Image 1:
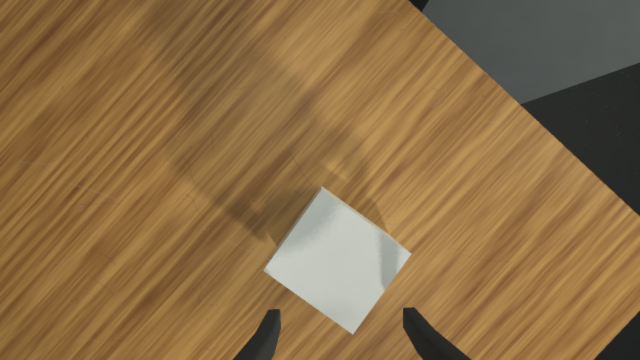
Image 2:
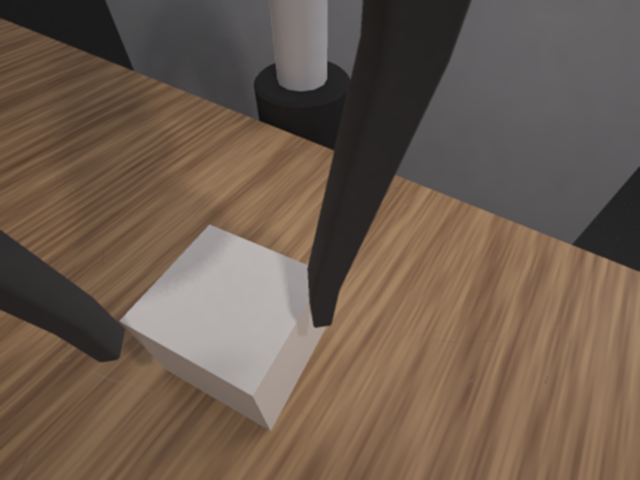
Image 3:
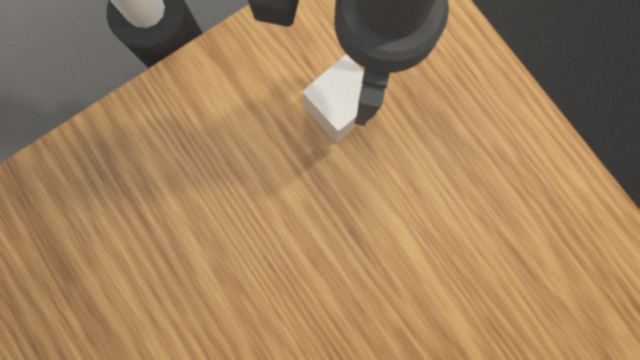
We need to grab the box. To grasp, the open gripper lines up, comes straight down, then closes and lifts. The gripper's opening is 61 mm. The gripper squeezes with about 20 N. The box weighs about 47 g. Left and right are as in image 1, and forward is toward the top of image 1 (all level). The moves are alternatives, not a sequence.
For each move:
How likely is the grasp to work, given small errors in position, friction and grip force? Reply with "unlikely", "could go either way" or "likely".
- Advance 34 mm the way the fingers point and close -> unlikely
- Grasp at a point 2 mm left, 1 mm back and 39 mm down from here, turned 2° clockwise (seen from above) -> unlikely
